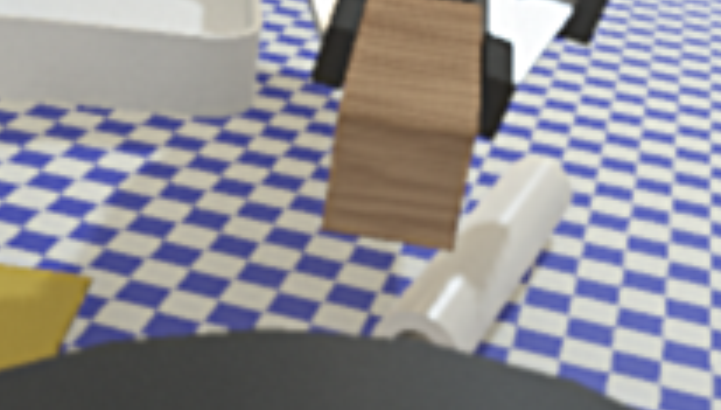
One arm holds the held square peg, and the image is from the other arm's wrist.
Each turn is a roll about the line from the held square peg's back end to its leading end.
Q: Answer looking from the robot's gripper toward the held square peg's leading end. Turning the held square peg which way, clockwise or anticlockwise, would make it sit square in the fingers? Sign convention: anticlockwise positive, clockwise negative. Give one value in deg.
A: 10.2
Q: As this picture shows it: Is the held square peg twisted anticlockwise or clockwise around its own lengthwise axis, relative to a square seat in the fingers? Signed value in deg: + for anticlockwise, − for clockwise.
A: 10.2
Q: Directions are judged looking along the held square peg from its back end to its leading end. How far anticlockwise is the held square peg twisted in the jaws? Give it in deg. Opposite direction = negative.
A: -10.2
